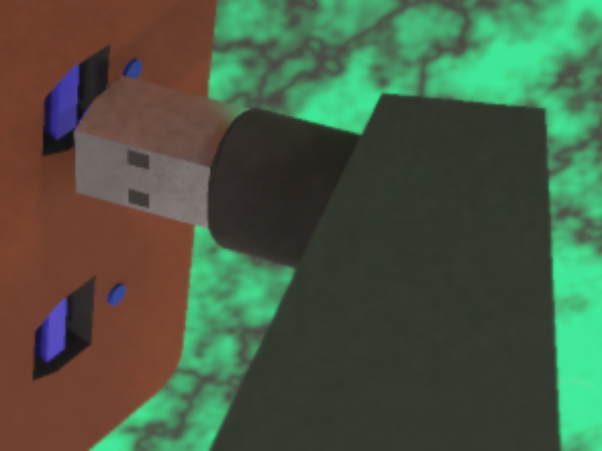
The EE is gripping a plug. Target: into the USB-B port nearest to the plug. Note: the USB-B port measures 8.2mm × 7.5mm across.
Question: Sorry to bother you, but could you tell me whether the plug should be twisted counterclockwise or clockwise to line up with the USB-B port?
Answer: Counterclockwise
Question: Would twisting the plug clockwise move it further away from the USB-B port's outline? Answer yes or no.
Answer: Yes
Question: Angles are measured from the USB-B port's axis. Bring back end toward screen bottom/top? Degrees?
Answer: Toward screen bottom, 12.6°
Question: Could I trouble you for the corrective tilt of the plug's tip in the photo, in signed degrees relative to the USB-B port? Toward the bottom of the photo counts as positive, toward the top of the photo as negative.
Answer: -12.6°
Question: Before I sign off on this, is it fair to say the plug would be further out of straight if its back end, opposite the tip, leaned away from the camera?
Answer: Yes
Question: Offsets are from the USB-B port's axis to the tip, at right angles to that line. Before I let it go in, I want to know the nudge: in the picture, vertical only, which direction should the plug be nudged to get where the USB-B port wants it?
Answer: Up
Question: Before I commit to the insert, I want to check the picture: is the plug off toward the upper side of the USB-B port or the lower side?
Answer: It's off toward the lower side in the picture.
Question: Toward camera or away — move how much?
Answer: 1.3 mm toward the camera.
